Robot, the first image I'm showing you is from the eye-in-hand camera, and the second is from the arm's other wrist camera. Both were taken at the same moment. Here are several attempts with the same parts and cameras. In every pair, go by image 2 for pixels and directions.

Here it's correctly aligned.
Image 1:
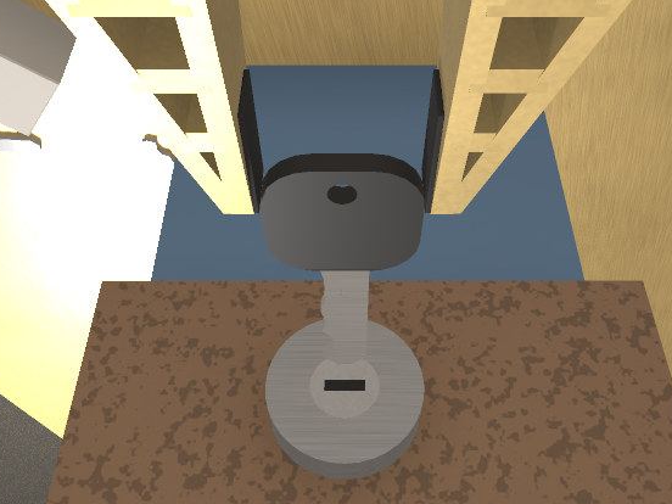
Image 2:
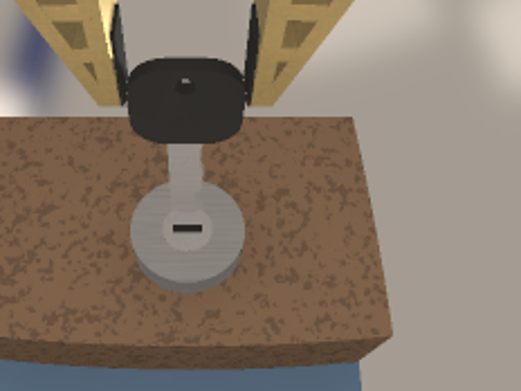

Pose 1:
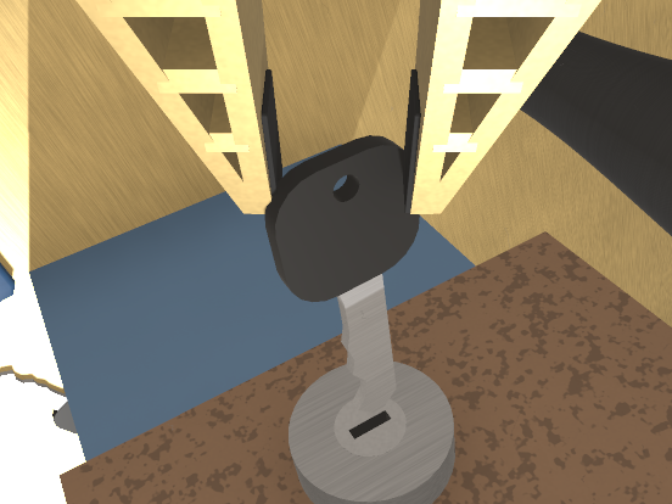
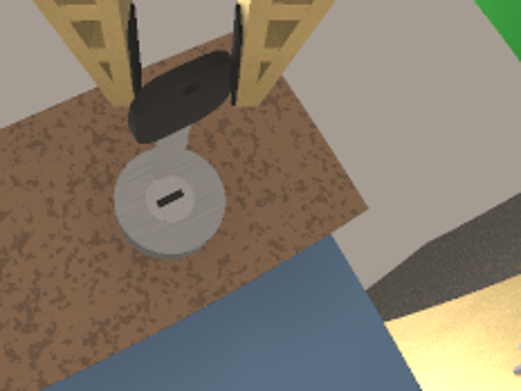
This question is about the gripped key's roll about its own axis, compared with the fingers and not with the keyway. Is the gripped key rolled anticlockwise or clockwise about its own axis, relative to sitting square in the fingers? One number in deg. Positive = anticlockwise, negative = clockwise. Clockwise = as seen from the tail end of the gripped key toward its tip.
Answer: 31
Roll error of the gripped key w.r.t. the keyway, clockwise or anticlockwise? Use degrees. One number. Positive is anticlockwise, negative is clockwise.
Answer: 2
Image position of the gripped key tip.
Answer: (166, 173)
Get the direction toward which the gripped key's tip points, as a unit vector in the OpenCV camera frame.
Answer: [-0.12, 0.41, 0.91]

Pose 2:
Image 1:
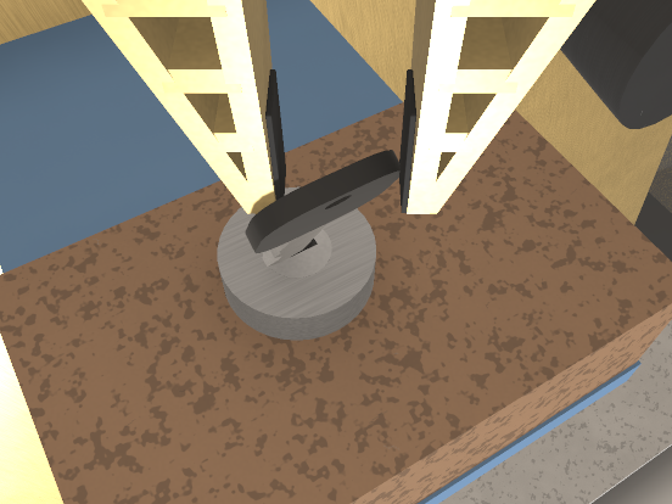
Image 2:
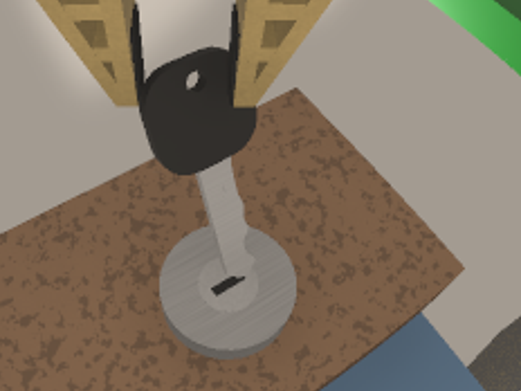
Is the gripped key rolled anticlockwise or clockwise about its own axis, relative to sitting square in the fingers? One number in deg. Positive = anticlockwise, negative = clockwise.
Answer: 28
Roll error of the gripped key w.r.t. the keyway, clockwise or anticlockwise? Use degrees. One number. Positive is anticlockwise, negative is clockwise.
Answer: 0
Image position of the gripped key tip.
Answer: (241, 273)
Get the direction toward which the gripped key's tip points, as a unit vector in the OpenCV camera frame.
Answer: [0.23, 0.86, 0.46]
